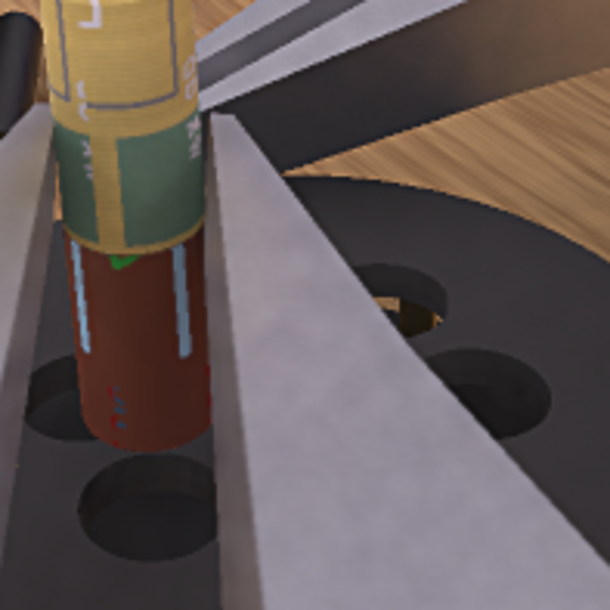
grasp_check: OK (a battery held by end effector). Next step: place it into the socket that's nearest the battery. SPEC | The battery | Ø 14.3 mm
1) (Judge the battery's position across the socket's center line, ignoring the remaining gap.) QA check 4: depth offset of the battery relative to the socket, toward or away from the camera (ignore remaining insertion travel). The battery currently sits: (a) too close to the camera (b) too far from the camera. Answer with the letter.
b
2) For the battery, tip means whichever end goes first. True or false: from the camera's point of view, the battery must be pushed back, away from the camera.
False
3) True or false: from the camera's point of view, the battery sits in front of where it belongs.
False
